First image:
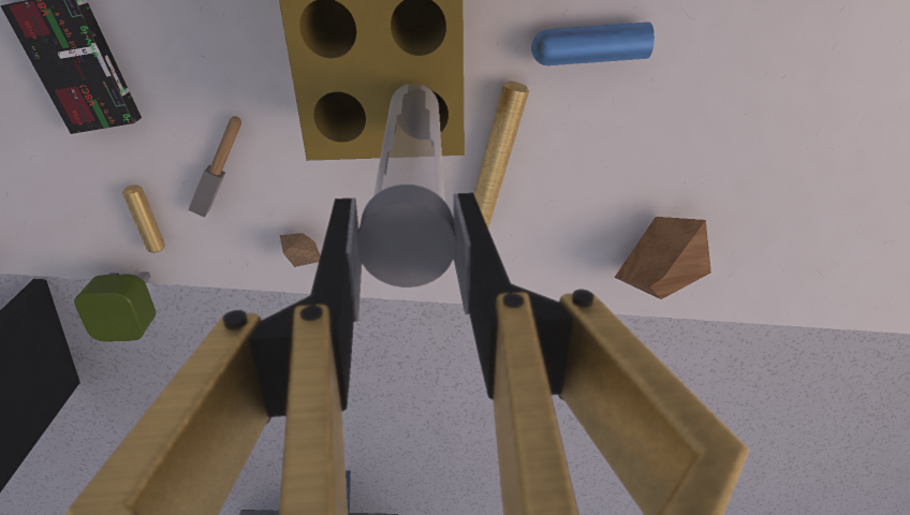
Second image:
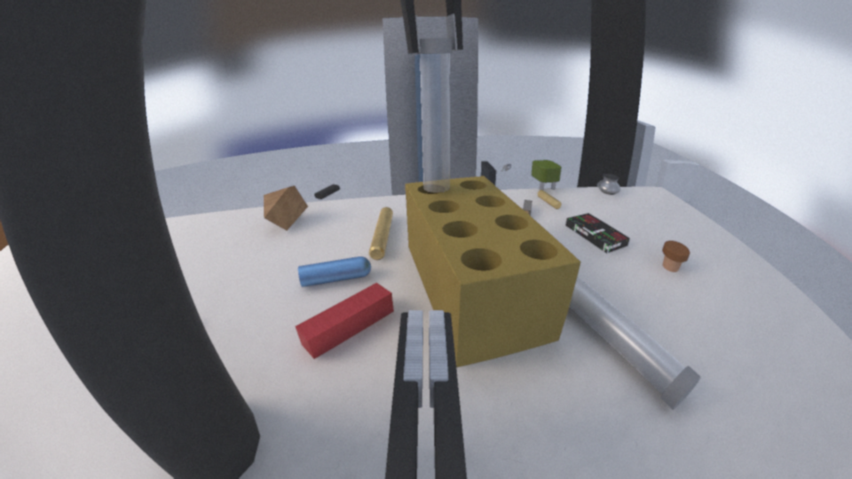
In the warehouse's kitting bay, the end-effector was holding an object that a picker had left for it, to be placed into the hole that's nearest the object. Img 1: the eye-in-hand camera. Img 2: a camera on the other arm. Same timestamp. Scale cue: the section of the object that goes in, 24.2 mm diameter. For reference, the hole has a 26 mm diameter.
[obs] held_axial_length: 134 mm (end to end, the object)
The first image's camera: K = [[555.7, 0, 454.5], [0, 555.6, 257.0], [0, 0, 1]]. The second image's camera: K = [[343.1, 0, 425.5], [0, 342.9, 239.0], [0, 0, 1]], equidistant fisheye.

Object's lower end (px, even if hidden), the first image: (414, 107)
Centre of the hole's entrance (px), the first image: (422, 114)
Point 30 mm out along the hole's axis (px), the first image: (422, 135)
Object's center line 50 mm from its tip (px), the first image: (412, 143)
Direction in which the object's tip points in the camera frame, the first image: [-0.04, -0.53, 0.84]
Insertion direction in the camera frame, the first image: [-0.04, -0.53, 0.84]
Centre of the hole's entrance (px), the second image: (431, 189)
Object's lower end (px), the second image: (436, 188)
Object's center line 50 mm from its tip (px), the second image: (436, 135)
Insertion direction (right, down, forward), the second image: [0.02, 0.87, 0.49]
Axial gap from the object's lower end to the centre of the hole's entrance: 1.6 mm
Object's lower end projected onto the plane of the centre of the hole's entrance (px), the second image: (436, 190)
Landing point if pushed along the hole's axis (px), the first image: (414, 106)
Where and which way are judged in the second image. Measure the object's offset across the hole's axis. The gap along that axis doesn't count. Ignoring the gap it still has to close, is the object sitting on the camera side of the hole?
Yes
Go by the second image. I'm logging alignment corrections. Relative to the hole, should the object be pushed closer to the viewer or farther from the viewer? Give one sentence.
It should be pushed farther from the viewer.
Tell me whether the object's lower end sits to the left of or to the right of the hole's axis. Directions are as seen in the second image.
Right
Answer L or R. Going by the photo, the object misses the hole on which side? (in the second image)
R
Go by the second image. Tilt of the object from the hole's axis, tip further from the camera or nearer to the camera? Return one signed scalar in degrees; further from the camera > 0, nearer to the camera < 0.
0
